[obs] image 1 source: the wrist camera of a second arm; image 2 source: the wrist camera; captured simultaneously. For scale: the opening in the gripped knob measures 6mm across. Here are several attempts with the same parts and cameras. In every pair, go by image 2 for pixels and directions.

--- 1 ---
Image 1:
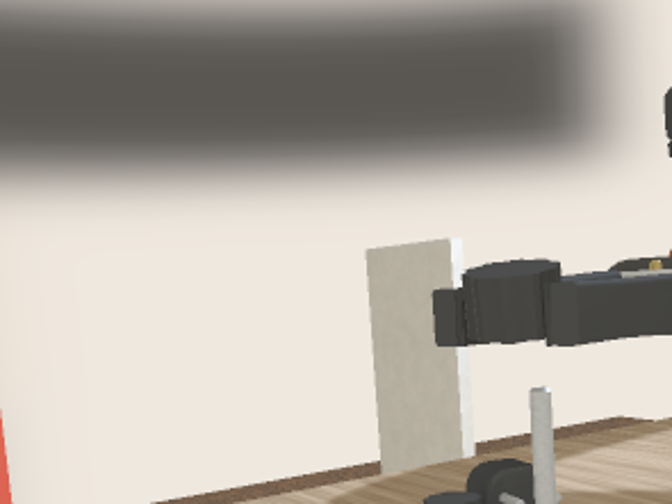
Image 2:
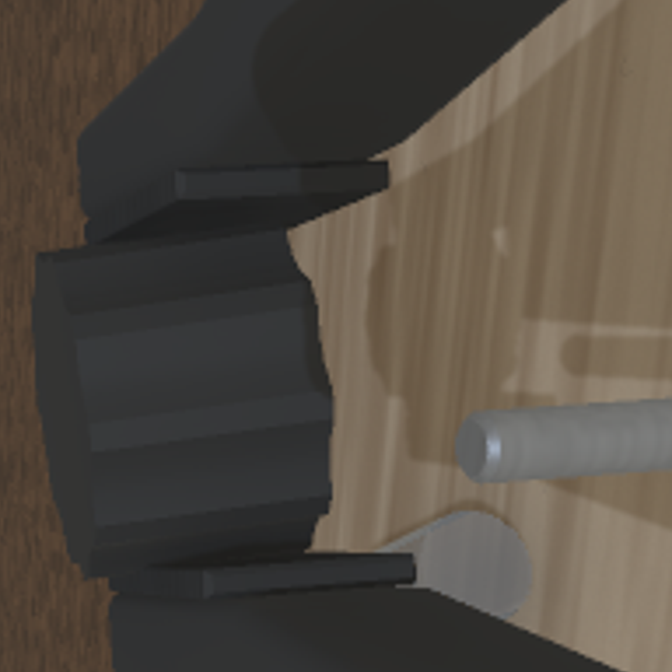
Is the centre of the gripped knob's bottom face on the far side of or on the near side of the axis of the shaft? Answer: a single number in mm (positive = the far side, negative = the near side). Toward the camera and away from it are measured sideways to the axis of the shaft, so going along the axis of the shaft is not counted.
0.8
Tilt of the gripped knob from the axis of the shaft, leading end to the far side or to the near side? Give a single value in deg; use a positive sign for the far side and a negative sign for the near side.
-10
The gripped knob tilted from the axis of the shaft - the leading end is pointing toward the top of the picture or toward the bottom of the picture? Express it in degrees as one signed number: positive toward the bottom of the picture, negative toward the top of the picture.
-4
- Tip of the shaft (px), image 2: (471, 448)
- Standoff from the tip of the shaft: 15.0 mm

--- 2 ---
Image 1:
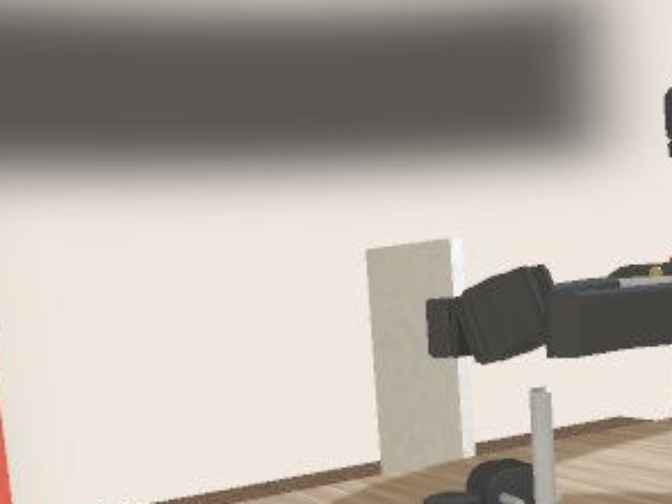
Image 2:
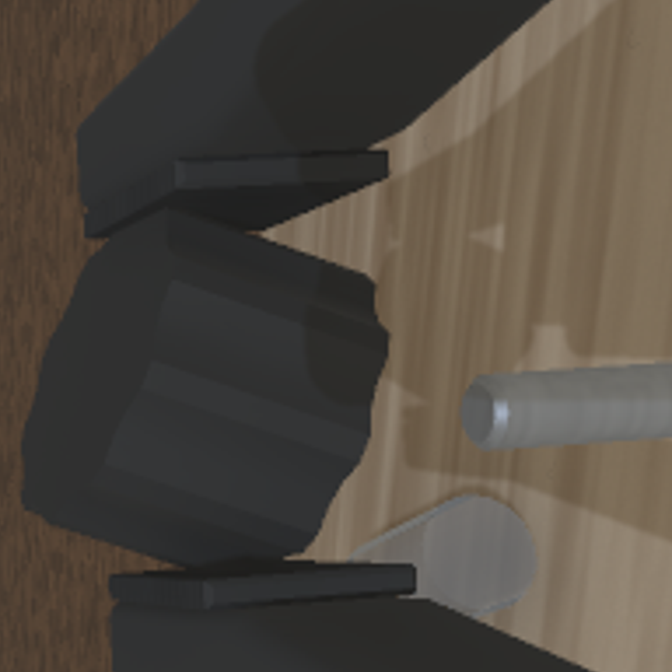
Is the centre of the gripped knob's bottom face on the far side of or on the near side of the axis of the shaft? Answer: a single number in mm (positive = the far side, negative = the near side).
6.7
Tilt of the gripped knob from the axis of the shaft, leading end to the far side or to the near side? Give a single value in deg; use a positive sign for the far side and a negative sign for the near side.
1
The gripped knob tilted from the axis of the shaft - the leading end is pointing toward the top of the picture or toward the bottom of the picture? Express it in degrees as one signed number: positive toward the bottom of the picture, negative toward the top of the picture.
22
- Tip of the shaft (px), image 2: (477, 413)
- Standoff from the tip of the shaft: 11.6 mm
